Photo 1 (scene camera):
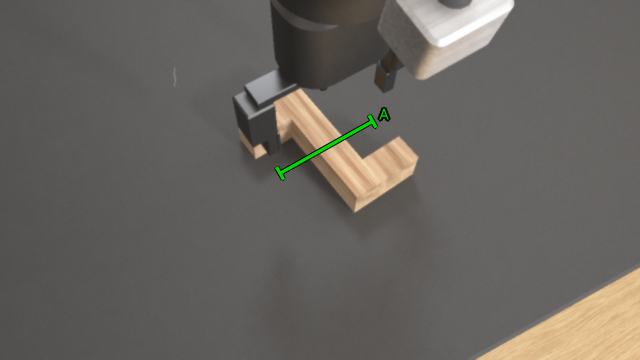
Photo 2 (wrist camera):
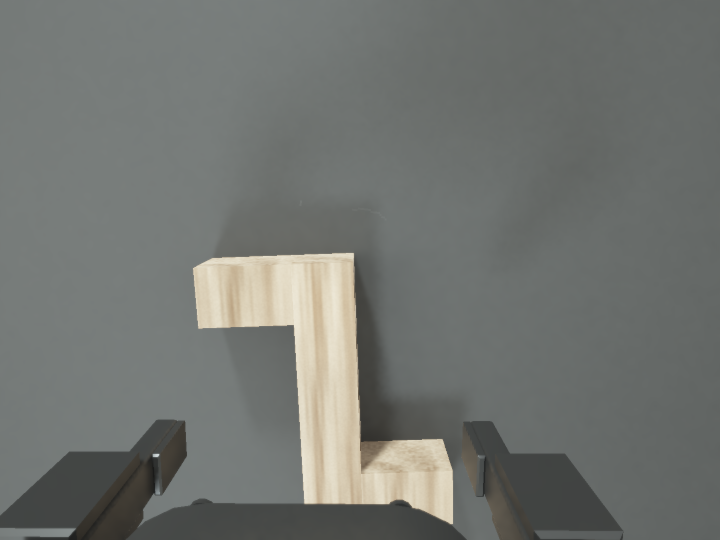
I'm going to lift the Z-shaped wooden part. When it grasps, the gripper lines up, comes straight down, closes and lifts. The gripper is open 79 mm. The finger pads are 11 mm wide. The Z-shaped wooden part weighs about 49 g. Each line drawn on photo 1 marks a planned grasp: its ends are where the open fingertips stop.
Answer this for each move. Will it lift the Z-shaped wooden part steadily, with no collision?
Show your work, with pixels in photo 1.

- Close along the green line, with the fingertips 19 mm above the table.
Open fingertips: (279, 173) and (372, 121)
Way in: clear.
The fingers overlap it by 5 mm from their tips.
Width at the pads: 20 mm
Once gripped, the pads press on it head-on.
Weight: about 49 g
Center of mass: (325, 147), 3 mm horizontally from the middle of where it's gripped
The pads can hold that.
Answer: Yes.
